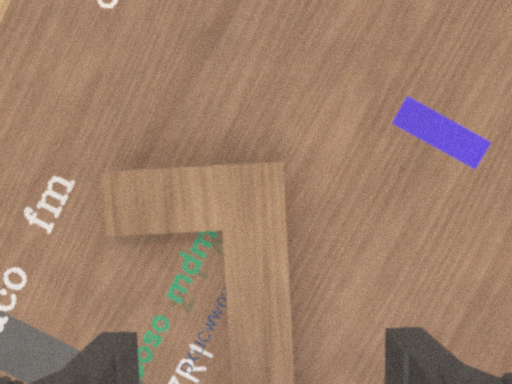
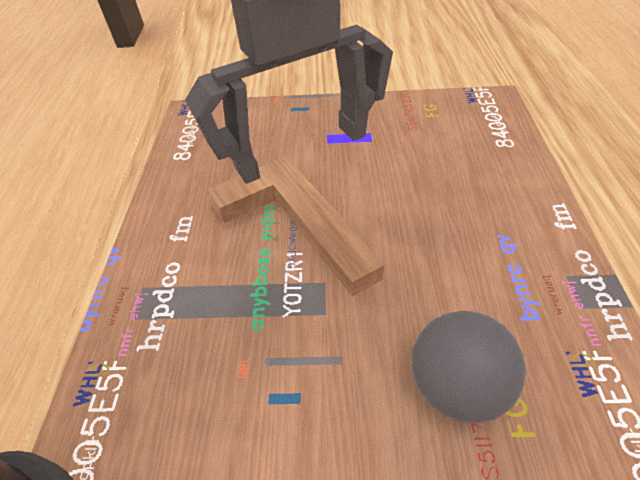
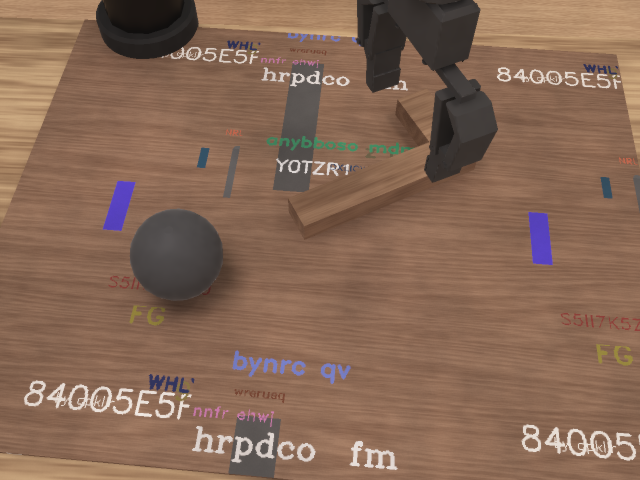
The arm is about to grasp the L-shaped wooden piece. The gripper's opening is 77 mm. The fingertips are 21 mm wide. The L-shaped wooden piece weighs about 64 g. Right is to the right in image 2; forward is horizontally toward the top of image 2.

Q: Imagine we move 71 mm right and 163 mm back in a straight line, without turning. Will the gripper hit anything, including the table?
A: No
